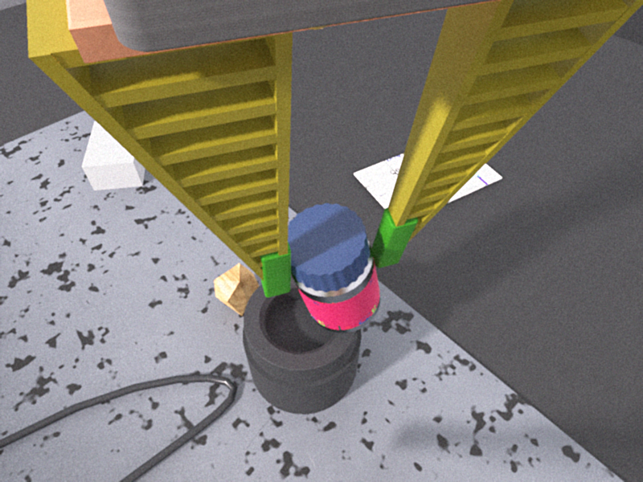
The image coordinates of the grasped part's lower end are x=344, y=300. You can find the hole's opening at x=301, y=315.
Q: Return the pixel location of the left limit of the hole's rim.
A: x=263, y=315
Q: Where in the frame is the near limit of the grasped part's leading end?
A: x=346, y=330
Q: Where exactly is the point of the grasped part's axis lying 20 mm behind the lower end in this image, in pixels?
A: x=337, y=278
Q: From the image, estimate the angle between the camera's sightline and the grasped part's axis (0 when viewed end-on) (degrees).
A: 27
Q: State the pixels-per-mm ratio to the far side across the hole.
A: 2.0
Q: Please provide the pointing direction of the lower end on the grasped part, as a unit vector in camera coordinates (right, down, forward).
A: [0.19, 0.54, 0.82]
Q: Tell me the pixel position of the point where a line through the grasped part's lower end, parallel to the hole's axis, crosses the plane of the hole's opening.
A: x=344, y=307
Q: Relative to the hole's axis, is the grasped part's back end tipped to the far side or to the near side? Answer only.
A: Near side
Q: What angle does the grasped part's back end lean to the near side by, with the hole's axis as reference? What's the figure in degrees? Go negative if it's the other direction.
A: 7
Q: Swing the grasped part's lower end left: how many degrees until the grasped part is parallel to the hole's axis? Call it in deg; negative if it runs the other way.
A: 11
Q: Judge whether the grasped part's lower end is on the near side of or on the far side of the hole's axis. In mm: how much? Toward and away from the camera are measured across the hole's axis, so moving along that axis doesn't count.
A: 4.1 mm to the far side
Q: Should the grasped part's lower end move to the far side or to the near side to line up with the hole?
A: Near side
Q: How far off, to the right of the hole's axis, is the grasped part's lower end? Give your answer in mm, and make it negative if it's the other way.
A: 18.5
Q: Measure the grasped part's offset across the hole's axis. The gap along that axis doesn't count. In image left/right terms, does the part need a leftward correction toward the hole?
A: Yes
